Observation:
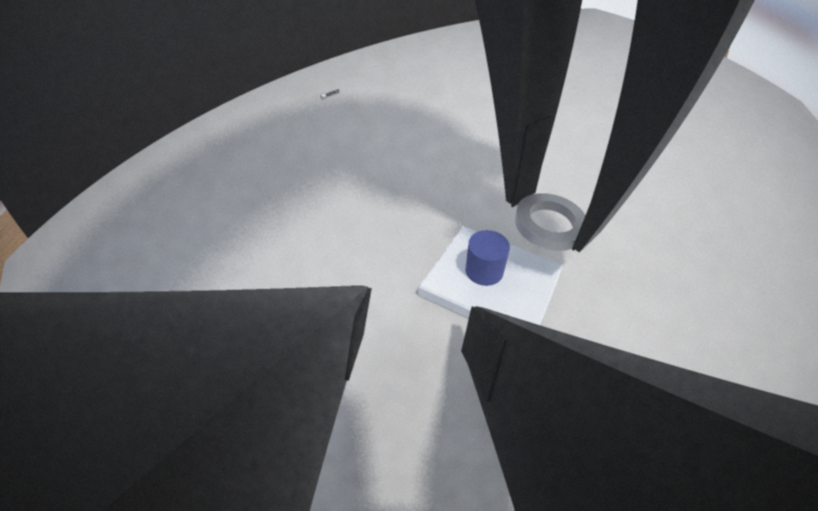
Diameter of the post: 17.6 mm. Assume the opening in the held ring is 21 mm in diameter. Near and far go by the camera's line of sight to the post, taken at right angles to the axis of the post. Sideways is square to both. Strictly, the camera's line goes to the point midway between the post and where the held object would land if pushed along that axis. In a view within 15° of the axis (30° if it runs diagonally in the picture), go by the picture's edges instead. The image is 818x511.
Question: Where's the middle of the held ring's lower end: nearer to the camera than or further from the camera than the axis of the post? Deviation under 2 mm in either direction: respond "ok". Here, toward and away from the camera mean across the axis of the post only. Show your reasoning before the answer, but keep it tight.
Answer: Lower end at (550, 224), post at (489, 244)
Gap along the axis ≈ 1.7 mm
Pushed straight on, it lands at (549, 227)
Its miss has a component of 32.0 px further from the camera
Scale that way ≈ 1.57 px/mm
Offset = 32.0 / 1.57 = 20.4 mm
Answer: Further
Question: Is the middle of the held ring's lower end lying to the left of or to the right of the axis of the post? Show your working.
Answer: Lower end at (550, 224), post at (489, 244)
Gap along the axis ≈ 1.7 mm
Pushed straight on, it lands at (549, 227)
Its miss has a component of 54.4 px to the right
Scale that way ≈ 2.29 px/mm
Offset = 54.4 / 2.29 = 23.8 mm
Answer: Right
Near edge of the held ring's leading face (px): (546, 249)
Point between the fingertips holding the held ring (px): (552, 219)
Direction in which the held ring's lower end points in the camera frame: [0.05, 0.67, 0.74]
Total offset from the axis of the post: 31.3 mm
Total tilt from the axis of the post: 1°
